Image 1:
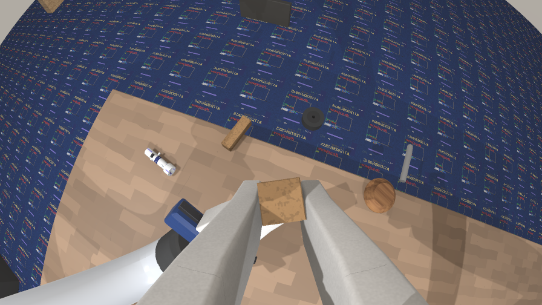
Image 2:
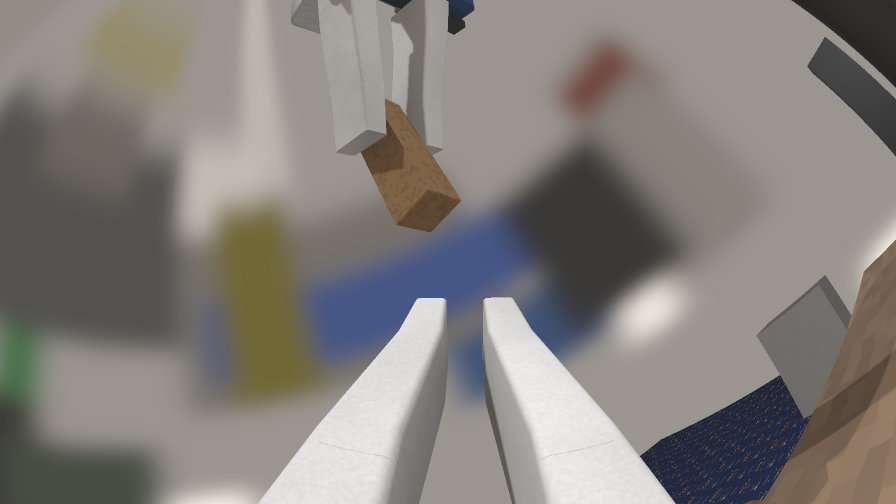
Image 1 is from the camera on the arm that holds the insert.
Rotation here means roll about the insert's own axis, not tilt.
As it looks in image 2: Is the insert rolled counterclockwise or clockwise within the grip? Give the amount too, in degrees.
8° clockwise
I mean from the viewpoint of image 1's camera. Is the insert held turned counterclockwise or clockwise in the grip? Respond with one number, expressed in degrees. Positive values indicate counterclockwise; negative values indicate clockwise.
+8
